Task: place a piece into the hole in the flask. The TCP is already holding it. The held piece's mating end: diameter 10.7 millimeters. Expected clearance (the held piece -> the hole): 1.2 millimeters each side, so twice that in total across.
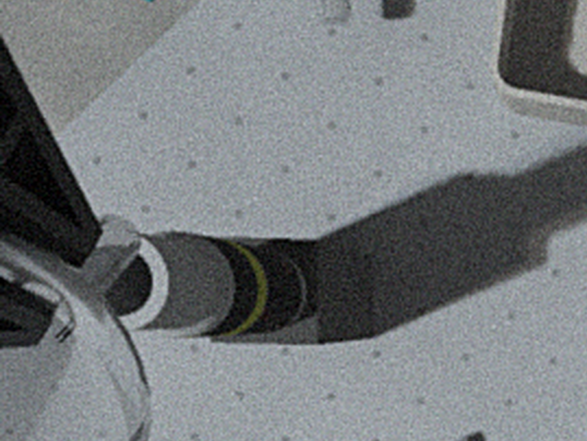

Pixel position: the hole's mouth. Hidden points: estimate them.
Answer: [116, 280]
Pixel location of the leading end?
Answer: [114, 238]
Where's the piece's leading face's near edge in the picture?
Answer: [140, 240]
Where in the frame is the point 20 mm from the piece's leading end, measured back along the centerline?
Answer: [75, 275]
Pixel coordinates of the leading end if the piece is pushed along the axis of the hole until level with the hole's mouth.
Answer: [134, 241]
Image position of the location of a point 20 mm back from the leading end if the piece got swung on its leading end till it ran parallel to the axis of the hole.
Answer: [63, 230]
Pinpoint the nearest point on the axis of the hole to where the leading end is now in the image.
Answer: [94, 279]
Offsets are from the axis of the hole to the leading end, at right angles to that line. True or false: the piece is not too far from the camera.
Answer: True
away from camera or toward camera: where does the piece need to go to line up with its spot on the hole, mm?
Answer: away from camera, 2.9 mm
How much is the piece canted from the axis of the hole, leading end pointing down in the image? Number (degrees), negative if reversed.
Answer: -20
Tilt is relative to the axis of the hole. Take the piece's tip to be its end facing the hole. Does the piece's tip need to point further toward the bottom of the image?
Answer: Yes
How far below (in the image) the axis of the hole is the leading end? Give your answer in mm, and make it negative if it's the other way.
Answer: -7.4
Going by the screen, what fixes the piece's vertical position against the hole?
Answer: Bring it lower
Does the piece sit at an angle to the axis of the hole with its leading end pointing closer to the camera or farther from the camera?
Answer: Farther
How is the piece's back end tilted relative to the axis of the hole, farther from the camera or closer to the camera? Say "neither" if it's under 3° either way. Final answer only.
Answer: Closer
